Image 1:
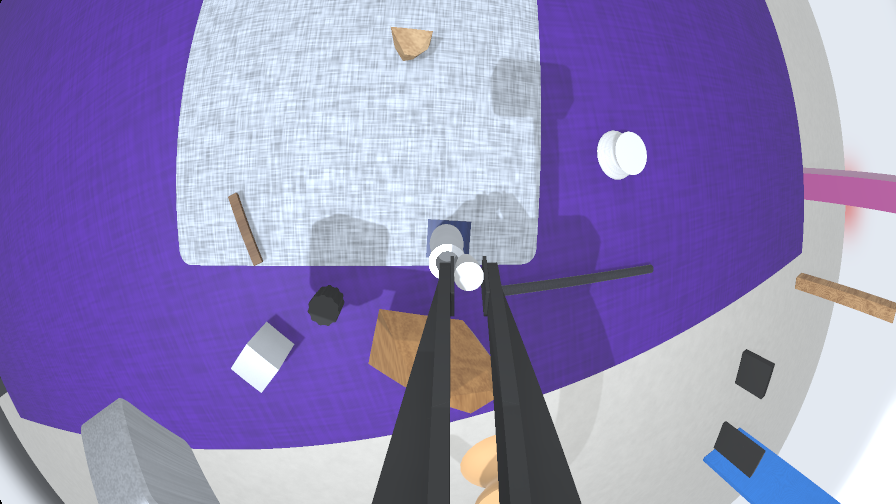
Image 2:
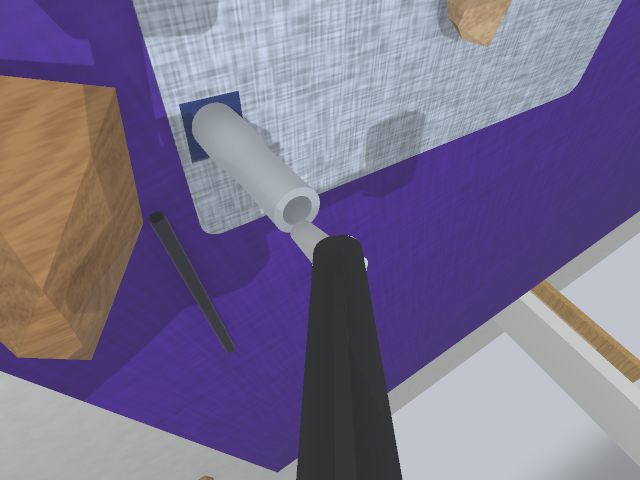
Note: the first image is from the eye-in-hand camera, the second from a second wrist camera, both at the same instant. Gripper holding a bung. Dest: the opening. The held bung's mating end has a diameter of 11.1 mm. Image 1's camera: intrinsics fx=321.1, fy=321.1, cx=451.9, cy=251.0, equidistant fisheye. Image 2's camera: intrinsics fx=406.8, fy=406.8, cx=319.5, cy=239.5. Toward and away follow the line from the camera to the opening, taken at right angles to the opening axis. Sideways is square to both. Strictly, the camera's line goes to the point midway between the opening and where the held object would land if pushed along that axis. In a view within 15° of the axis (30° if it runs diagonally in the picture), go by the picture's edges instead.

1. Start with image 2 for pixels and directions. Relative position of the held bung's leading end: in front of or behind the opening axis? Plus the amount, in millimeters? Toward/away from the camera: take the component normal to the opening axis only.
Behind, 8.0 mm

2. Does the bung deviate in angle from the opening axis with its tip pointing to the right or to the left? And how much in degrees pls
Left, 2°

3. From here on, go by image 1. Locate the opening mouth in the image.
[447, 262]

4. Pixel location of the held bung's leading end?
[465, 262]

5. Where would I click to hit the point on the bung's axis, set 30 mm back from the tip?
[468, 276]

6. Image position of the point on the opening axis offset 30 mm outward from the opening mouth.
[448, 278]

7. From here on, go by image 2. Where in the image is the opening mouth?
[297, 210]

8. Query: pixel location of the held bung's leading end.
[300, 230]

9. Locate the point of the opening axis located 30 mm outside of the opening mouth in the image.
[345, 260]

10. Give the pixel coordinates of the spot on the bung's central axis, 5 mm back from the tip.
[308, 237]

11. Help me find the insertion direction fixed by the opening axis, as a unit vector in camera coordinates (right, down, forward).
[-0.52, -0.54, 0.66]

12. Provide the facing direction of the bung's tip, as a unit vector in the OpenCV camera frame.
[-0.55, -0.51, 0.66]

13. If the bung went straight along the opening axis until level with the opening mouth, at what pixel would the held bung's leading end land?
[300, 229]

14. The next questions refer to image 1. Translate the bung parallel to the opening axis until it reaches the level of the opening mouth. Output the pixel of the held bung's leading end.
[465, 262]

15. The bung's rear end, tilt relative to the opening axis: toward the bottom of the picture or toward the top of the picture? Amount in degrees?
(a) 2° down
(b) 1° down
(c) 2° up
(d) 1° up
c

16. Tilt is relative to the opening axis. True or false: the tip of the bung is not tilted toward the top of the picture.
True
